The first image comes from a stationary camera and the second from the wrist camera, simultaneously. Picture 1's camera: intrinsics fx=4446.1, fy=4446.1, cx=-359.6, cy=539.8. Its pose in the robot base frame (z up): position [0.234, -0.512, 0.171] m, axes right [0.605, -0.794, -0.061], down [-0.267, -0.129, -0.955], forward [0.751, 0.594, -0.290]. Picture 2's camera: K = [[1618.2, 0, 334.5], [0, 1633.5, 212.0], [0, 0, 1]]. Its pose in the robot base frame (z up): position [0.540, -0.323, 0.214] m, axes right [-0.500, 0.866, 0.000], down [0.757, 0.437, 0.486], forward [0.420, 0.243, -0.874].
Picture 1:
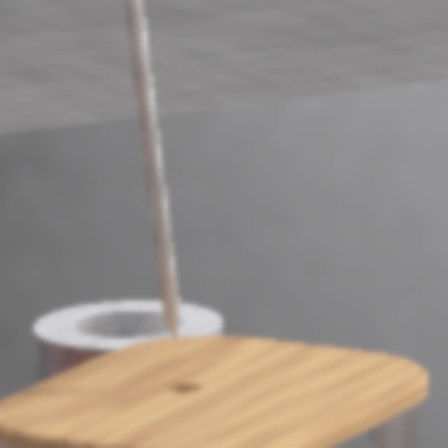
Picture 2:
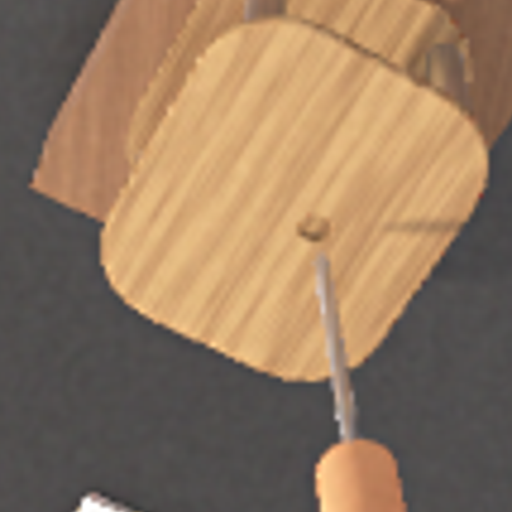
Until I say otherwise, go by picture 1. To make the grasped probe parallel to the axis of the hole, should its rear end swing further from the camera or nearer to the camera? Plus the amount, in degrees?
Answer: 0 degrees
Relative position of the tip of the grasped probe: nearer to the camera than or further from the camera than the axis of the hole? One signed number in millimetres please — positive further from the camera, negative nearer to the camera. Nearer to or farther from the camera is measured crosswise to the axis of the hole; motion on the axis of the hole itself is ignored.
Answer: 0
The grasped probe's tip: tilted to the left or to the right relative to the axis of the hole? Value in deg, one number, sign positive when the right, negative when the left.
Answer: 5
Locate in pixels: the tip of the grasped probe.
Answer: [175, 340]
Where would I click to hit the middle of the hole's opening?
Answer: [182, 387]
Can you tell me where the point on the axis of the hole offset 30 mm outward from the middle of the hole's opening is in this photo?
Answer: [174, 106]
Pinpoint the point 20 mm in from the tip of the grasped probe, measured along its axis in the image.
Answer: [152, 154]
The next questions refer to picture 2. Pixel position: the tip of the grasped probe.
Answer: [320, 251]
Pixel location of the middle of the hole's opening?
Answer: [315, 229]
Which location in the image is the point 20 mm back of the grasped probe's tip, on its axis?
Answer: [336, 349]
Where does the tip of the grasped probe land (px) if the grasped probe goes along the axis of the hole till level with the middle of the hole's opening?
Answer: [320, 229]
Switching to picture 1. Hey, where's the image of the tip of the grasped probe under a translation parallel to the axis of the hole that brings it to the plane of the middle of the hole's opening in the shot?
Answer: [176, 387]
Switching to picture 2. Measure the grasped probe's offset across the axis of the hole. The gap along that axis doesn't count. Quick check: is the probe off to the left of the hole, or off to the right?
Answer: It's off to the right.
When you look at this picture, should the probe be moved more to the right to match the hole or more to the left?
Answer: left
